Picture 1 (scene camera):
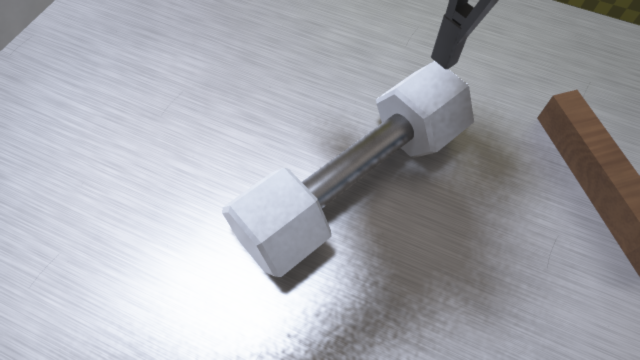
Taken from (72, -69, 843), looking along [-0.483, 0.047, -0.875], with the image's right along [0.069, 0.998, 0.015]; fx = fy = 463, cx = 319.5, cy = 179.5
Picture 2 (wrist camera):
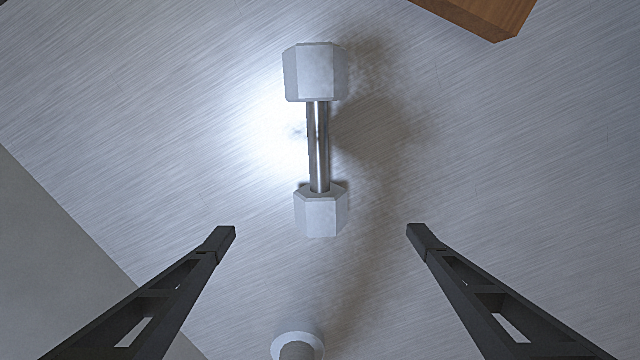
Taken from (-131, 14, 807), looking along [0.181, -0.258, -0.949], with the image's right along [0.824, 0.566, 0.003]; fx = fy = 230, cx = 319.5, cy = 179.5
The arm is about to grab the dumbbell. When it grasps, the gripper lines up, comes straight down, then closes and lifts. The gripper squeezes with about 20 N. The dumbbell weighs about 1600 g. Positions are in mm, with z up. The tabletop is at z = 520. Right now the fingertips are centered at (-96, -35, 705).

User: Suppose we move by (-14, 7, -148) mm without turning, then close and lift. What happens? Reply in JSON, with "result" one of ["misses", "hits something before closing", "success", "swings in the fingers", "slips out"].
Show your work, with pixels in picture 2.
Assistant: Open fingertips: (274, 149) and (352, 148)
Their height above the table: 37 mm
Way in: clear.
The fingers overlap it by 4 mm from their tips.
They meet a corner or a slope.
That's too steep for friction to hold.
Answer: {"result": "slips out"}

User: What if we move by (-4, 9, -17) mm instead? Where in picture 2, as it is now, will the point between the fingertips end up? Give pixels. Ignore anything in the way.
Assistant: (323, 199)

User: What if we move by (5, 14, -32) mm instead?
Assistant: (339, 191)

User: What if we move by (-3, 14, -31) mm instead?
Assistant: (329, 184)

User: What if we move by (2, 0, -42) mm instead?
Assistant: (323, 199)
